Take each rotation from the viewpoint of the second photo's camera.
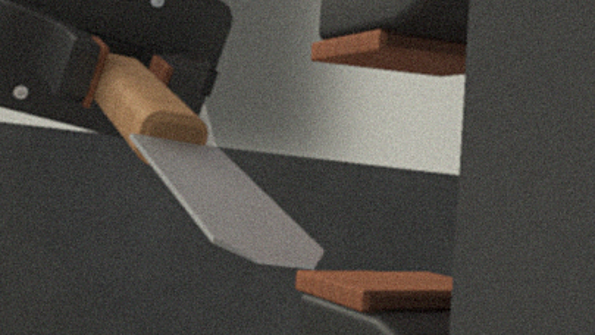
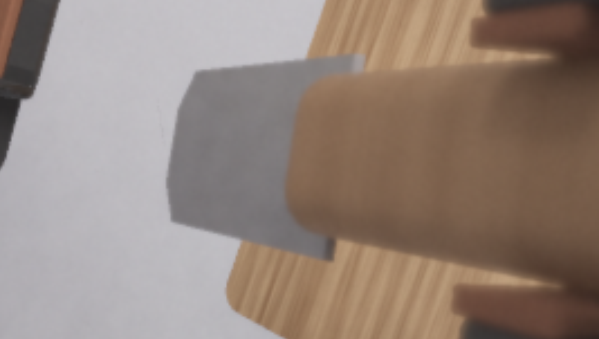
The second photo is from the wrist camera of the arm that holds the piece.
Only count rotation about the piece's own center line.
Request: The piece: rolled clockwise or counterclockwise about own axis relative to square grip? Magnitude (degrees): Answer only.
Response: clockwise, 5°

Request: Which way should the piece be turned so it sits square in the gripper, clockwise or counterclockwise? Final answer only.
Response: counterclockwise
